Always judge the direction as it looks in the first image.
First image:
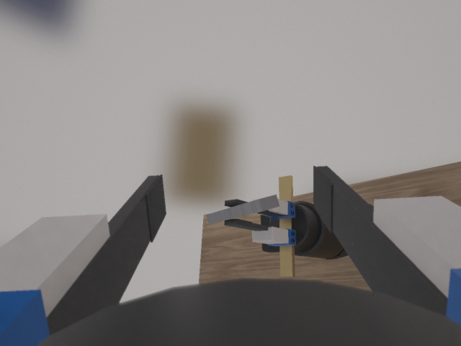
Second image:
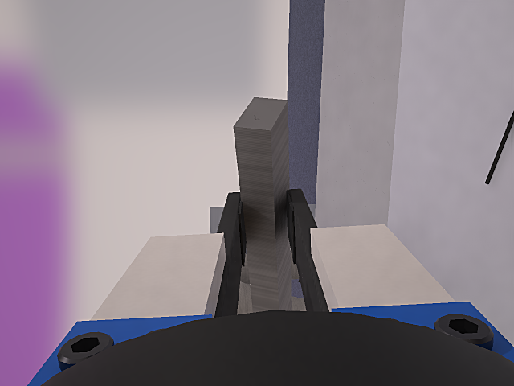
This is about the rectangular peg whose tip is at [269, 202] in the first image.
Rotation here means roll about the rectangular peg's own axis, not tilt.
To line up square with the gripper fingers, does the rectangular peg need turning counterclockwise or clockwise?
Clockwise
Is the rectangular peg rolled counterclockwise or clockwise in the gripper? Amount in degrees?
Counterclockwise, 18.8°
